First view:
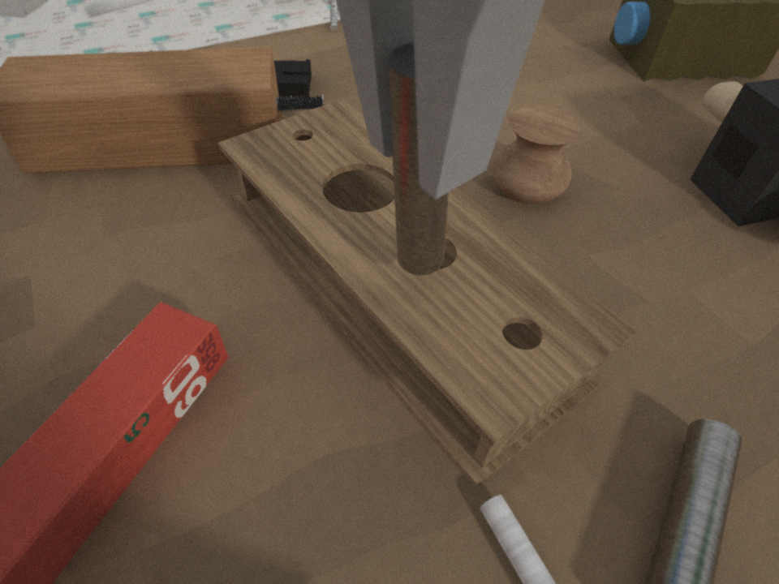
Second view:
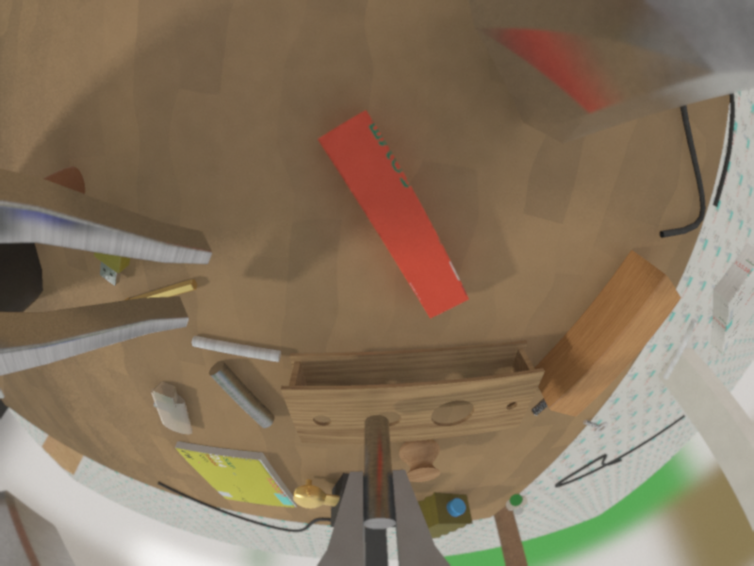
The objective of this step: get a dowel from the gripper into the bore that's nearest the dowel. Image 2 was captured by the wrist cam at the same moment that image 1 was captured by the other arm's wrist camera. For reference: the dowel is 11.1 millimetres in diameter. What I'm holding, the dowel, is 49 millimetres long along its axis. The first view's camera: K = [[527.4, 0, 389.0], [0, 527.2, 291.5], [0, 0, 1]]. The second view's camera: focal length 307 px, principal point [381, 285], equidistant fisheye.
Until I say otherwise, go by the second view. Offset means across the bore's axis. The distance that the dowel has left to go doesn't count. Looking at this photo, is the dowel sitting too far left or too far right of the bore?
It's sitting too far left.

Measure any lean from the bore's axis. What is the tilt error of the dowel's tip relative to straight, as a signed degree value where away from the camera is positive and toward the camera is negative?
+6°

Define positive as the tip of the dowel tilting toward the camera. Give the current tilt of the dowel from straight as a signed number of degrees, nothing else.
-6

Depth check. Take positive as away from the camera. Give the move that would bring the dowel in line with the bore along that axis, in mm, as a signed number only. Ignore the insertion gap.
+8.9
